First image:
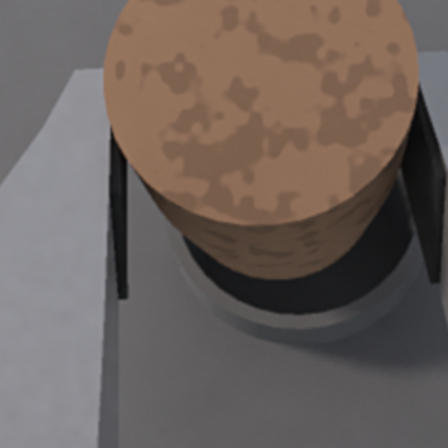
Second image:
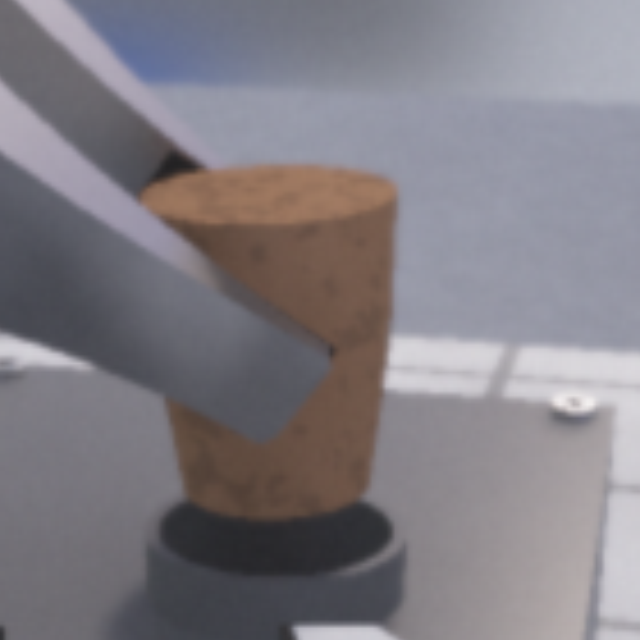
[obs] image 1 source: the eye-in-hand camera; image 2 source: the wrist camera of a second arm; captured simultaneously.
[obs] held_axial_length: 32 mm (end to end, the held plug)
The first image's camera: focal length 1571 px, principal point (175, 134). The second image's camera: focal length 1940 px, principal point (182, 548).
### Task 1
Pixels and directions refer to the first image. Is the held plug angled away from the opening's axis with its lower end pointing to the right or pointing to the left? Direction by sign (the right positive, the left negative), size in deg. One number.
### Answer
0

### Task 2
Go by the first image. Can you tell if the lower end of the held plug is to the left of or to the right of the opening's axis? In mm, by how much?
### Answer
Left, 1.9 mm

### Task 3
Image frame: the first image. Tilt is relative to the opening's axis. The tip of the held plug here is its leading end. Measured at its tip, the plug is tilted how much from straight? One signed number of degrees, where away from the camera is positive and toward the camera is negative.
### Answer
+2°
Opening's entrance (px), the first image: (297, 196)
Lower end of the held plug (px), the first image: (277, 183)
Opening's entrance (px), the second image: (275, 528)
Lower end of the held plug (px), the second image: (276, 482)
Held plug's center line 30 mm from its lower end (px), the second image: (268, 209)
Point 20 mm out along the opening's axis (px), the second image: (277, 351)
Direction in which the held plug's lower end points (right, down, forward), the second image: [0.05, 0.92, 0.40]
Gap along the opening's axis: 4.5 mm
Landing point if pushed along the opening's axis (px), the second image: (275, 521)
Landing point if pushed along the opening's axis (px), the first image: (279, 197)

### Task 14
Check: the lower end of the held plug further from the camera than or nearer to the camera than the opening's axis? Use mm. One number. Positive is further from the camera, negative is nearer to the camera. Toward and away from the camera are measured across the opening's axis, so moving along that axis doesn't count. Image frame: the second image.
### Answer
1.9

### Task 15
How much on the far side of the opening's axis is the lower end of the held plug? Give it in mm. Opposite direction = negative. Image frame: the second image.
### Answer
1.9
